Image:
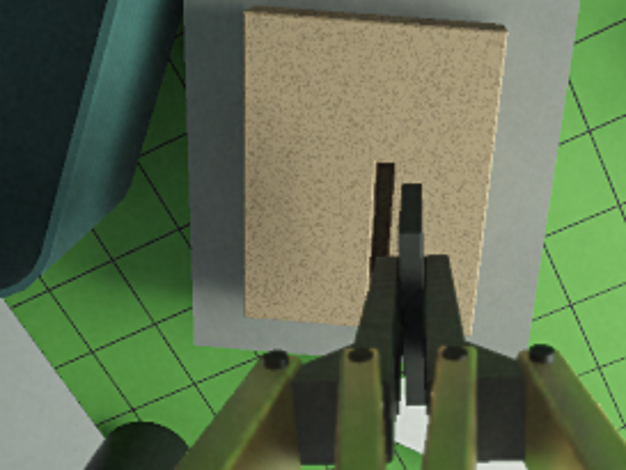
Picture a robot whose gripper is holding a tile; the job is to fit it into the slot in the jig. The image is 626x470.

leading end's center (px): (414, 261)
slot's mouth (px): (380, 234)
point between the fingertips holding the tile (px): (413, 289)
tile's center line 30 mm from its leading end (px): (413, 311)
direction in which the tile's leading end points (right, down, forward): [0.04, -0.38, 0.92]
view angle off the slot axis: 21 degrees
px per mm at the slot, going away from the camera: 3.2
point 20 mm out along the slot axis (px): (375, 260)
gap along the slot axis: 25 mm
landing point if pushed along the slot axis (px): (416, 228)

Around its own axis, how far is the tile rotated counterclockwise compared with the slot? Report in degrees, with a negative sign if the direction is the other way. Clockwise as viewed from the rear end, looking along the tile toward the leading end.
7

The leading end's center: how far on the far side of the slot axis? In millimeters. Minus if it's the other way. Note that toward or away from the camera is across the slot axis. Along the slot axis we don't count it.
-3
